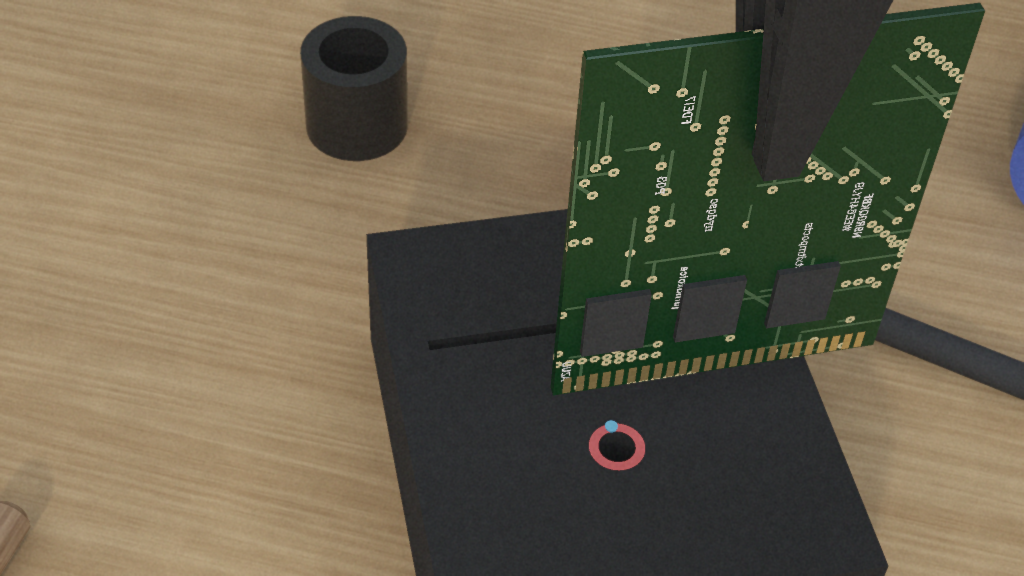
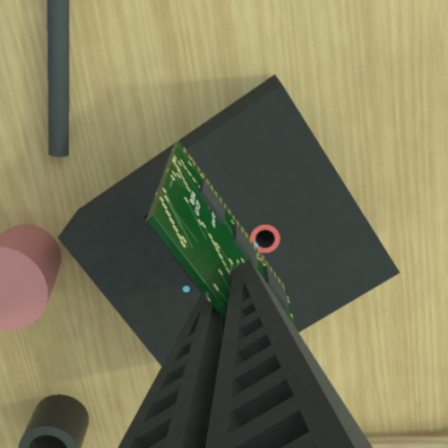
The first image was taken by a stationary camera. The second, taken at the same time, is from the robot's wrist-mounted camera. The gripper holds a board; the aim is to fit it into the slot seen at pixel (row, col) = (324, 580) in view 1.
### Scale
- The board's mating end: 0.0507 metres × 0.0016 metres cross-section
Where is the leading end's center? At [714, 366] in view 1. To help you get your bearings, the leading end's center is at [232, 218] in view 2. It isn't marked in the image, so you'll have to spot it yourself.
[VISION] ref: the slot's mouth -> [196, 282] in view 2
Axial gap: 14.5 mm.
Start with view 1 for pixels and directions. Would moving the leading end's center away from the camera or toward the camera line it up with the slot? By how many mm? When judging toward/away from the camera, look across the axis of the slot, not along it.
Away, 15.6 mm
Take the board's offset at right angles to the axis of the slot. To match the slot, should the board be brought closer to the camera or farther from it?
Farther
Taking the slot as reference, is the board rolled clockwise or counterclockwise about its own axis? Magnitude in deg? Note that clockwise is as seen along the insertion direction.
Counterclockwise, 1°
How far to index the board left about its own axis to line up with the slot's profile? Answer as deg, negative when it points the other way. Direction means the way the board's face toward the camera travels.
1
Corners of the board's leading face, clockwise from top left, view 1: [554, 387], [865, 338], [869, 346], [556, 395]
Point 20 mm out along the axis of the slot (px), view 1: [590, 244]
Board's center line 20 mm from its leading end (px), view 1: [732, 280]
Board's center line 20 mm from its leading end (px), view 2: [233, 243]
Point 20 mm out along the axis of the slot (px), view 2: [193, 309]
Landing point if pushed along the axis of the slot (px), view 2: [231, 203]
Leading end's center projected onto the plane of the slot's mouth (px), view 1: [701, 422]
